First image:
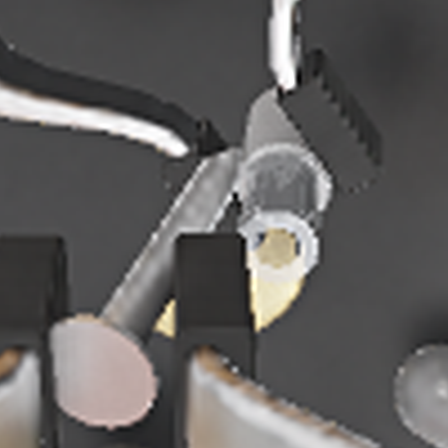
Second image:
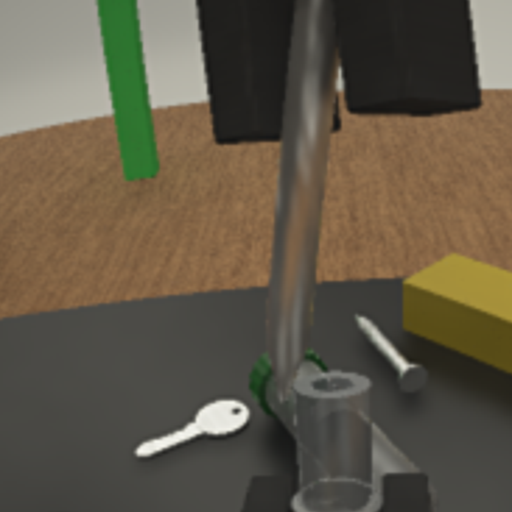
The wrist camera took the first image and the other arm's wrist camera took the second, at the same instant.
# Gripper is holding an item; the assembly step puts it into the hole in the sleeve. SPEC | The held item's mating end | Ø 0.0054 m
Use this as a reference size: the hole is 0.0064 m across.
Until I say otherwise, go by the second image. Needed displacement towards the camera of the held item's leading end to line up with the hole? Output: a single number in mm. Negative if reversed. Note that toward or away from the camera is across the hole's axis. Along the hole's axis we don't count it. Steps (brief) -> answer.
The second image: tip at (283, 401), hole at (332, 384)
The first image: tip at (235, 149), hole at (277, 248)
Let g be the gap along the axis, d the offset away from the second image's camera, and s the offset to the right in the second image
s ≈ -6.8 mm
In the second image it looks -1.8 mm out along the axis: 0.94 g + 0.33 d + 0.01 s = -1.8
In the first image it looks -6.7 mm across the axis (right is positive): 0.71 d - 0.7 s = -6.7
Solving: g = 3.8 mm, d = -16.1 mm
=> -16.1
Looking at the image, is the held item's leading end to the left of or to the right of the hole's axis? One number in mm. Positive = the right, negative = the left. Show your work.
Tip at (283, 401), hole at (332, 384)
Gap along the axis ≈ 3.9 mm
Pushed straight in, it lands at (285, 429)
Its miss has a component of 49.2 px to the left
Scale that way ≈ 7.24 px/mm
Offset = 49.2 / 7.24 = 6.8 mm
=> -6.8
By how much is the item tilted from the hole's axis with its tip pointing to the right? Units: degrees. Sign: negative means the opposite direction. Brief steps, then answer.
Tip at (283, 401)
30 mm back along its center line: (303, 162)
If it were straight, that would be at (269, 160)
The difference has a component of 34.6 px to the right
At about 8.98 px/mm, that's 34.6 / 8.98 = 3.9 mm
Its rear end leans asin(3.9 / 30) = 7° that way, so its tip points to the left
=> -7
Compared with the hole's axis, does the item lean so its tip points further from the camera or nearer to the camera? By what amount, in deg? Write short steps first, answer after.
If it were straight, the item would be seen about 69° from end-on
It's seen about 63° from end-on
Its rear end leans 69 - 63 = 6° nearer to the camera, so its tip points further from the camera
=> 6° further
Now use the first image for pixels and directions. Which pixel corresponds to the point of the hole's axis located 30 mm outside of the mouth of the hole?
(263, 371)
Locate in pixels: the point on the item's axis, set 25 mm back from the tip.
(179, 238)
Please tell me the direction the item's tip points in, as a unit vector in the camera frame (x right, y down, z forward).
[0.29, -0.52, 0.80]
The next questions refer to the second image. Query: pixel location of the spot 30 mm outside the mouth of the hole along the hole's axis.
(324, 181)
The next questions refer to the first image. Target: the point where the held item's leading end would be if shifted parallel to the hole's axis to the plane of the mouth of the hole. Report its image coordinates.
(237, 138)
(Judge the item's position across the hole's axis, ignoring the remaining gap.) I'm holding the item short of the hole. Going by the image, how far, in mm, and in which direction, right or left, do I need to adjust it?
7.5 mm, right
